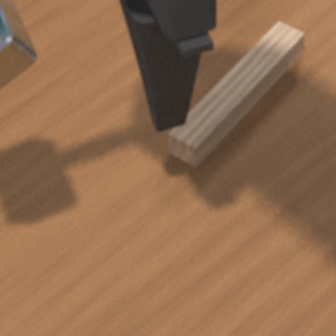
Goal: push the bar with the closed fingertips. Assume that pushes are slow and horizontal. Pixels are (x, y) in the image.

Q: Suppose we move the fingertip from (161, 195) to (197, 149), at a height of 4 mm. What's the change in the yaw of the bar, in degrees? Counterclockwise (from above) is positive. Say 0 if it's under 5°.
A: 0
